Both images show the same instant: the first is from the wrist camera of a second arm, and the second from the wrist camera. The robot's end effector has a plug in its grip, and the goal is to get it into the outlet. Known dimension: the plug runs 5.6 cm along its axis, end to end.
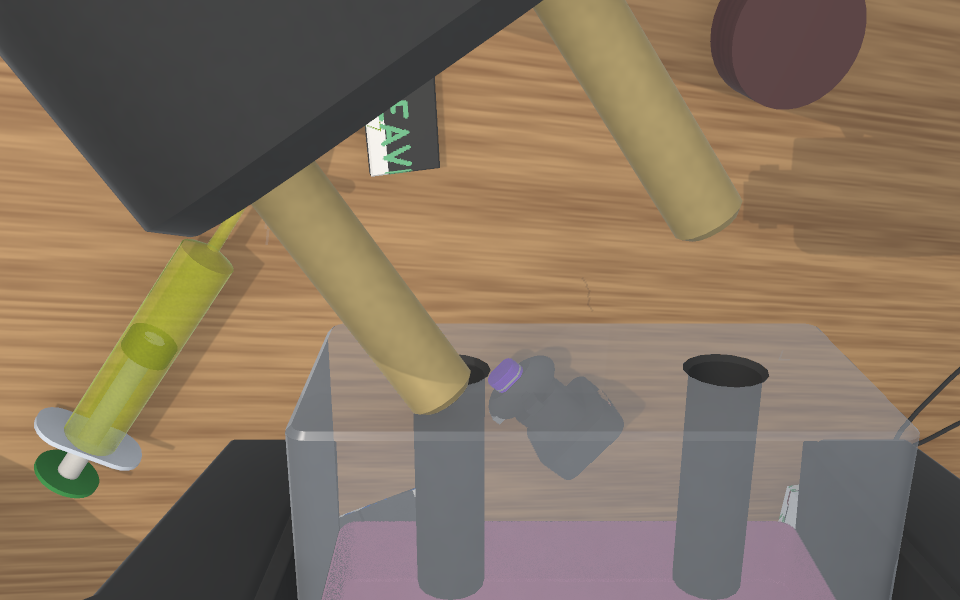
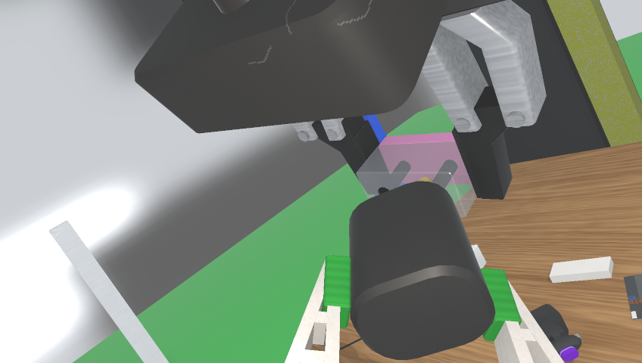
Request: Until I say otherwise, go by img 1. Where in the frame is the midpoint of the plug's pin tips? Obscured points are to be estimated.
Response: (575, 312)
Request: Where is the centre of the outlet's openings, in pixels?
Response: (587, 369)
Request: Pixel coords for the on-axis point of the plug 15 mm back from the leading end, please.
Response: (433, 102)
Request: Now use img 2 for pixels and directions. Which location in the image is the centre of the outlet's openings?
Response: (407, 194)
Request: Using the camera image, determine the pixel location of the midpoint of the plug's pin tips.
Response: (397, 192)
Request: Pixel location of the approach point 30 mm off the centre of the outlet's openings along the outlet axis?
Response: (366, 255)
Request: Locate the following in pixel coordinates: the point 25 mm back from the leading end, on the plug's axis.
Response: (406, 238)
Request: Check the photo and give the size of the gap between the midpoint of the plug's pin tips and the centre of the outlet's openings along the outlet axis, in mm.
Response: 6.4
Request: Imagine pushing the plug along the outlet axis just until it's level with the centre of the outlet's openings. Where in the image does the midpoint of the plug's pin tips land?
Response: (405, 180)
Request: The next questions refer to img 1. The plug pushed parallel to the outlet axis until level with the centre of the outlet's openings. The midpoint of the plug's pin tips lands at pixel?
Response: (572, 408)
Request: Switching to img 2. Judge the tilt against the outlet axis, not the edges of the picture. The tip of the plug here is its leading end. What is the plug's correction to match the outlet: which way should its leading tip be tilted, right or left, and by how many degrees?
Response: Right, 23 degrees
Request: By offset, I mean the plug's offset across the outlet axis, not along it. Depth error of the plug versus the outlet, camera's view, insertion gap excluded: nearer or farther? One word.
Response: nearer
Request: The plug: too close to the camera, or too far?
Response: Too close
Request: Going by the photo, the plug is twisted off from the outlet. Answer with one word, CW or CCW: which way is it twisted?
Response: CCW
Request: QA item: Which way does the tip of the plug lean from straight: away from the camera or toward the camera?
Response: The tip leans 26° away from the camera.
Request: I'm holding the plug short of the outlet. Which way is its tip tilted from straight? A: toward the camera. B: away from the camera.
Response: B
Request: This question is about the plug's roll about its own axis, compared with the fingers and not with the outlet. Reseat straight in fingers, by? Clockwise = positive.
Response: +31°
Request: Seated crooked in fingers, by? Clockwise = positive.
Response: -31°
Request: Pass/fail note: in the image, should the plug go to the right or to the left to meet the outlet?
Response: To the right
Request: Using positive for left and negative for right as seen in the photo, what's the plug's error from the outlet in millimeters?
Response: +3.1 mm
